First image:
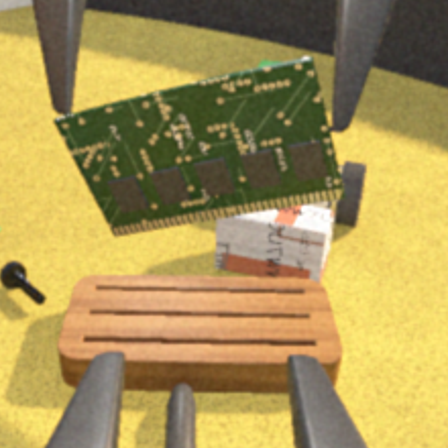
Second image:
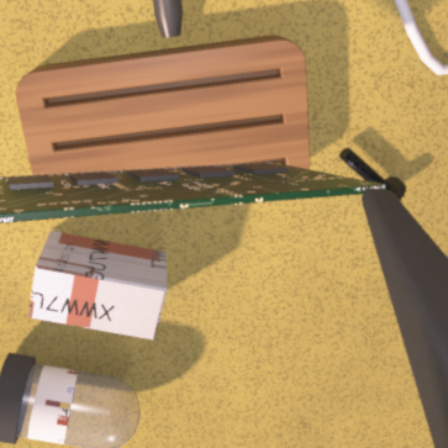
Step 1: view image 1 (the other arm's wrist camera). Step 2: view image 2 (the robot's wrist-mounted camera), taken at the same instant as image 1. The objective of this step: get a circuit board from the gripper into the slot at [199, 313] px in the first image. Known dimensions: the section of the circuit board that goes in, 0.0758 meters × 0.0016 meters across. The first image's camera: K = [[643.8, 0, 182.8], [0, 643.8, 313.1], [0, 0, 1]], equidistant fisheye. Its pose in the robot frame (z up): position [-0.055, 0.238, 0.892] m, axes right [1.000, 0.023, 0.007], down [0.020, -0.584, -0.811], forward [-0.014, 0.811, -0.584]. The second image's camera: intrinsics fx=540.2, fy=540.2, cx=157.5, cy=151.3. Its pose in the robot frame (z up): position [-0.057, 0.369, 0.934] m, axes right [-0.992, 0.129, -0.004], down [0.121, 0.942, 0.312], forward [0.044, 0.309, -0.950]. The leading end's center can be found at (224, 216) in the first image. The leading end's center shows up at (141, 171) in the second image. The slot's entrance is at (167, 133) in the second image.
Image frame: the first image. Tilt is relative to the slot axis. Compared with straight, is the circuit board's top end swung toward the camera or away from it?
The top end is swung toward the camera.
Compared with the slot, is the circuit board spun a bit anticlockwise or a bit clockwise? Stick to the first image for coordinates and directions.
clockwise
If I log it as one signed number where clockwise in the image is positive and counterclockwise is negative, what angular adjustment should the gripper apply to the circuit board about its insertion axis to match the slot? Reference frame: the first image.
-8°
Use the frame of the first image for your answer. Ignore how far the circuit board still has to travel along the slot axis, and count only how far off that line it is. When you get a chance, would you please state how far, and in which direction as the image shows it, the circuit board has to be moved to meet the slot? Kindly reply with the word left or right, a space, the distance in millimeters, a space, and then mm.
left 7 mm
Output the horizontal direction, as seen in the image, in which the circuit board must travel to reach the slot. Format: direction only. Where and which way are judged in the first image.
left
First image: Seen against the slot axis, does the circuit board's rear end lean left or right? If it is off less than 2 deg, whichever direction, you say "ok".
Left
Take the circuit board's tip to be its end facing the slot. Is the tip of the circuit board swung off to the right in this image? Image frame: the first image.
Yes.
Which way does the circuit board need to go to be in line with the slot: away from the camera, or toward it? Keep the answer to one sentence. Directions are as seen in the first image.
It needs to go away from the camera.
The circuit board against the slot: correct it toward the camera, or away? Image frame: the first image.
away
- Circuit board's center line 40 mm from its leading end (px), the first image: (183, 109)
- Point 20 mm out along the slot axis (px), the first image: (200, 264)
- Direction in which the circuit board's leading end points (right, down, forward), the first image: [0.32, 0.65, 0.68]
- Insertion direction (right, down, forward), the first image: [-0.01, 0.81, 0.58]
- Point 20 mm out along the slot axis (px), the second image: (168, 151)
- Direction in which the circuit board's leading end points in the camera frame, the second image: [-0.30, -0.08, 0.95]
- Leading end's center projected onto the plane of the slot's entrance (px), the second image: (145, 131)
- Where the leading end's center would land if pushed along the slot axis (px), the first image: (220, 316)
